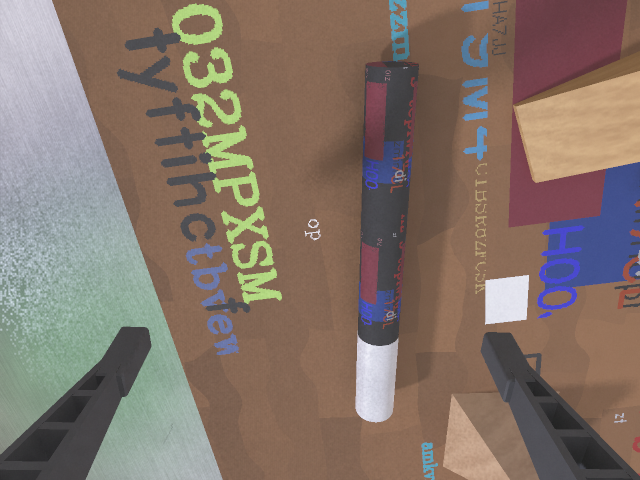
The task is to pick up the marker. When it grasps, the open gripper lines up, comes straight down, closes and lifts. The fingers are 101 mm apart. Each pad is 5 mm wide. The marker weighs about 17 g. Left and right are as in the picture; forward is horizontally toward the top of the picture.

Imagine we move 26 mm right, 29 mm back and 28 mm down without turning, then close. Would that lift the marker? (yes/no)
no
